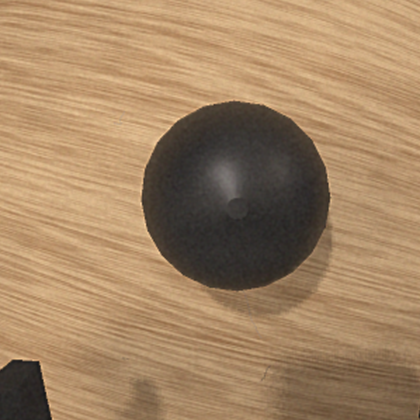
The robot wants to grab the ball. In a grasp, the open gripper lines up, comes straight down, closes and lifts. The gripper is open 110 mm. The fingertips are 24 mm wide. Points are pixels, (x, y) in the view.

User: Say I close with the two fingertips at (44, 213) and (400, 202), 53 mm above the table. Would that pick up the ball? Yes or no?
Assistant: No
